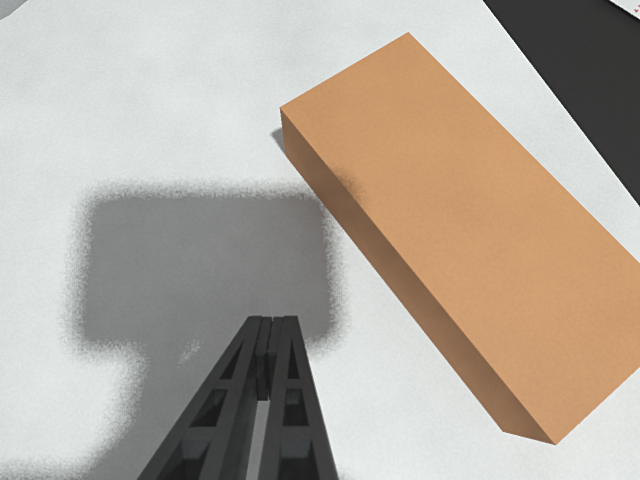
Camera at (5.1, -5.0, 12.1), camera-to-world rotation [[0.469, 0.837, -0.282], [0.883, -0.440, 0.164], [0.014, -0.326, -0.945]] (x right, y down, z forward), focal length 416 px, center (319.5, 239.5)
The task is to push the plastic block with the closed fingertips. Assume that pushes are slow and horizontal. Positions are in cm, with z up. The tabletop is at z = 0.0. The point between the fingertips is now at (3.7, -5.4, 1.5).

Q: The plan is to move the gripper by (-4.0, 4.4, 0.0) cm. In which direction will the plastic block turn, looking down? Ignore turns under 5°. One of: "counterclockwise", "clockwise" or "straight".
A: clockwise

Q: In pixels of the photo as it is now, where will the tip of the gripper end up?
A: (350, 144)

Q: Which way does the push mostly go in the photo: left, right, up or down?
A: up

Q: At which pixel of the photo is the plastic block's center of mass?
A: (453, 222)

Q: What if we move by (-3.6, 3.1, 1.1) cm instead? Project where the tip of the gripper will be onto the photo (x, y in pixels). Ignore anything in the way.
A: (315, 154)

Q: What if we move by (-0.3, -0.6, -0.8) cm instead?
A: (250, 340)
